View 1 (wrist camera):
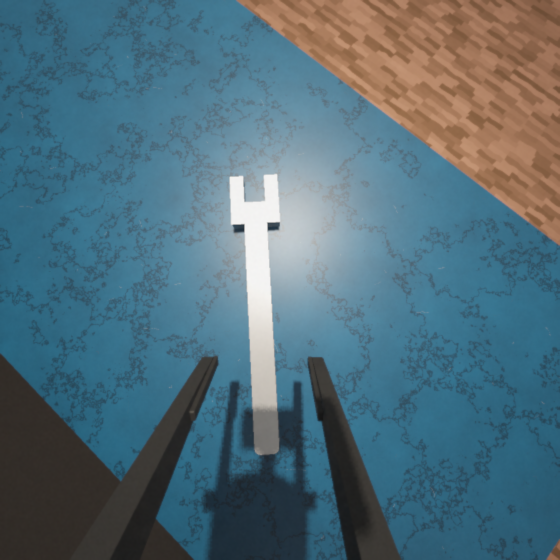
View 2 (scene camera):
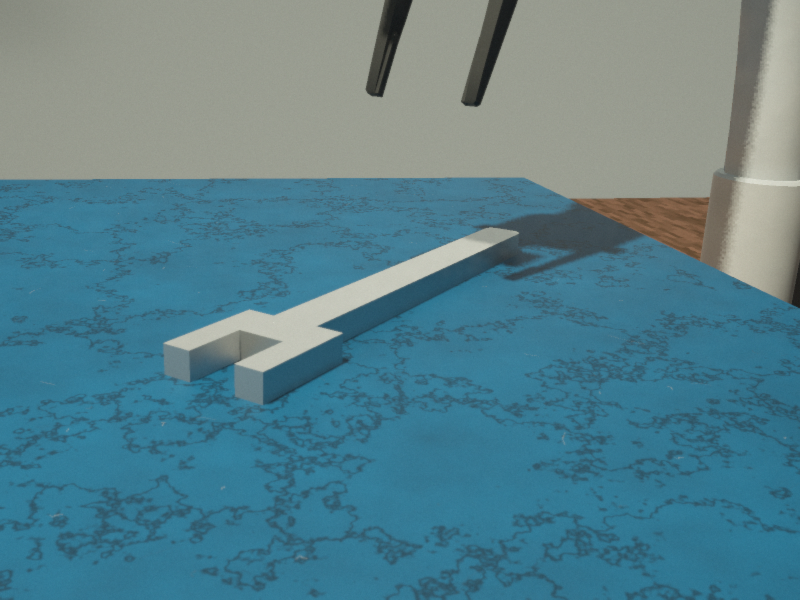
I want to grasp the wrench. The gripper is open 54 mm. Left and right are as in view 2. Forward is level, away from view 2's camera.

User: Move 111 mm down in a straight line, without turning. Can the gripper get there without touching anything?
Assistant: No.
